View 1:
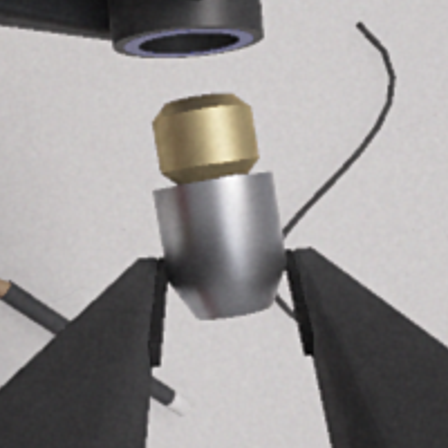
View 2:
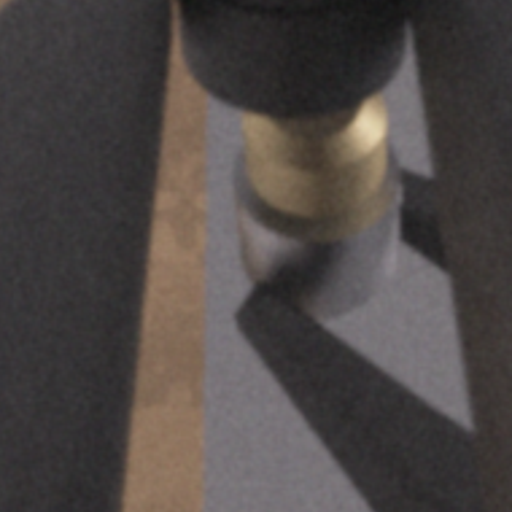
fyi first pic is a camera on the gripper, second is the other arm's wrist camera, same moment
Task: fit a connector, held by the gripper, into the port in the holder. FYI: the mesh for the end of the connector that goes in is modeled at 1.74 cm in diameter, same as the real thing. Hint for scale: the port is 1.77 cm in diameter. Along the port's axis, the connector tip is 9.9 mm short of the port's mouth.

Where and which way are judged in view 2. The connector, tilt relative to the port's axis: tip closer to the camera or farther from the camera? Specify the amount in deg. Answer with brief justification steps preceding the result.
Tip at (313,99)
30 mm back along its center line: (318,247)
If it were straight, that would be at (311,257)
The difference has a component of 10.2 px farther from the camera
At about 6.03 px/mm, that's 10.2 / 6.03 = 1.7 mm
Its rear end leans asin(1.7 / 30) = 3° that way, so its tip points closer to the camera
So: 3° closer
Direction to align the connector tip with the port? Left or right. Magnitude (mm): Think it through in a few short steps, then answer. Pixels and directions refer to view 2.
Tip at (313,99), port at (293,36)
Gap along the axis ≈ 9.9 mm
Pushed straight in, it lands at (313,38)
Its miss has a component of 20.6 px right
Scale that way ≈ 8.75 px/mm
Offset = 20.6 / 8.75 = 2.4 mm
So: 2.4 mm left
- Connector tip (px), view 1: (199,99)
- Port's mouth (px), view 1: (189,43)
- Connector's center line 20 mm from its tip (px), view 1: (218,215)
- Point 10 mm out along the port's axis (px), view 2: (293,97)
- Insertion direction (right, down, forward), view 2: [-0.01, -0.76, -0.65]
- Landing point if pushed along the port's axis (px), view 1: (193,40)
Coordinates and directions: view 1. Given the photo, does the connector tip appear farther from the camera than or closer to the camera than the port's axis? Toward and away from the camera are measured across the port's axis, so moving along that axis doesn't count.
Closer
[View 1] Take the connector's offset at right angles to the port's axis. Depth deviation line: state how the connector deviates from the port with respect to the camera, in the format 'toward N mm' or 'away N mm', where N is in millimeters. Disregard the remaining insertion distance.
toward 2.3 mm
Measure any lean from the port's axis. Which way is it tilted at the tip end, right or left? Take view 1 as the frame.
left
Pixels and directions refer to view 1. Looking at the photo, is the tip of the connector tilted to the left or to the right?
To the left.
